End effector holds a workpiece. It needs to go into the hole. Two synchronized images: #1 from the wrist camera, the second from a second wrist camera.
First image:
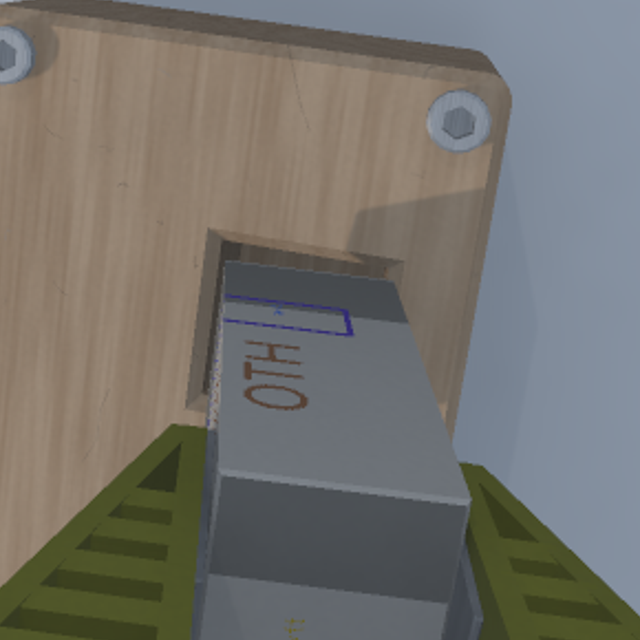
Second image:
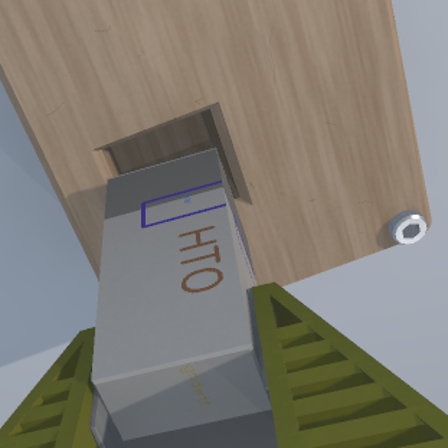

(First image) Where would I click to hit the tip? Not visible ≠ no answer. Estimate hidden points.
(297, 346)
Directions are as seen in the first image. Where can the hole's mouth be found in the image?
(291, 337)
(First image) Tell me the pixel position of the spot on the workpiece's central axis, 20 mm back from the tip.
(308, 438)
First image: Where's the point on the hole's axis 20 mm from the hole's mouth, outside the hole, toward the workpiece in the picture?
(270, 406)
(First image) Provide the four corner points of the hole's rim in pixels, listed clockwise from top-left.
(219, 243), (388, 272), (362, 431), (199, 399)
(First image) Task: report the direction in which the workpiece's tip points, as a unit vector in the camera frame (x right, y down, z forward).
[0.05, -0.25, 0.97]
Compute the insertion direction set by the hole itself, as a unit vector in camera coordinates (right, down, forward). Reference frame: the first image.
[0.19, -0.17, 0.97]
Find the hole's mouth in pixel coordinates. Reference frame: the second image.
(174, 179)
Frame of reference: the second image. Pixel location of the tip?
(178, 207)
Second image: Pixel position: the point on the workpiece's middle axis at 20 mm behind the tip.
(184, 287)
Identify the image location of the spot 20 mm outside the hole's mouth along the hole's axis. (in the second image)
(202, 251)
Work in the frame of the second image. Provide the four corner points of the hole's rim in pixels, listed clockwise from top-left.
(102, 154), (212, 113), (242, 202), (140, 240)
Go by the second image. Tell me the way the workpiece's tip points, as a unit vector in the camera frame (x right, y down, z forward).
[0.05, -0.44, 0.90]
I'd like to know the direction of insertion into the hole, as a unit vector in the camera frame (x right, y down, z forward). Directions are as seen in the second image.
[-0.12, -0.44, 0.89]
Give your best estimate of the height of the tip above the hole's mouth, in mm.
6.0 mm
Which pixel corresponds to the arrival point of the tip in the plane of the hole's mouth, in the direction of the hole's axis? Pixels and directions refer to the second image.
(170, 187)
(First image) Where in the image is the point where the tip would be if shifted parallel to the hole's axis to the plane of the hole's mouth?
(302, 328)
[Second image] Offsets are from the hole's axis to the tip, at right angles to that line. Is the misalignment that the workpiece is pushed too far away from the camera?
Yes
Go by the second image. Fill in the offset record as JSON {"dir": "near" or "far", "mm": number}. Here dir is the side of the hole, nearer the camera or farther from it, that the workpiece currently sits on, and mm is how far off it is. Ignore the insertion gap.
{"dir": "far", "mm": 1.4}
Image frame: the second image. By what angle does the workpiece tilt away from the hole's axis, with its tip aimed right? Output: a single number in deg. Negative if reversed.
9
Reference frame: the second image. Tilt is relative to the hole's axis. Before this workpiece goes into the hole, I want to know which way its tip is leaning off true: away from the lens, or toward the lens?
Away from the lens
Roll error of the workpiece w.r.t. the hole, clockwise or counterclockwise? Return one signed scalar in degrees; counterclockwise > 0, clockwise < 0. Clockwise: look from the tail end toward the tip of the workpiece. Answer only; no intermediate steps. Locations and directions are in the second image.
0
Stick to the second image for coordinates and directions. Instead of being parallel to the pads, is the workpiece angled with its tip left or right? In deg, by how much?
right, 1°
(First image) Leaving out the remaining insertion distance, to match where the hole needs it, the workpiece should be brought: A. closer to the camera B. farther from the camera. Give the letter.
B
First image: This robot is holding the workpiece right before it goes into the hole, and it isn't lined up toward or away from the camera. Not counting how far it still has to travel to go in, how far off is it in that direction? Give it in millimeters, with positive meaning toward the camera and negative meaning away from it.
+1.5 mm
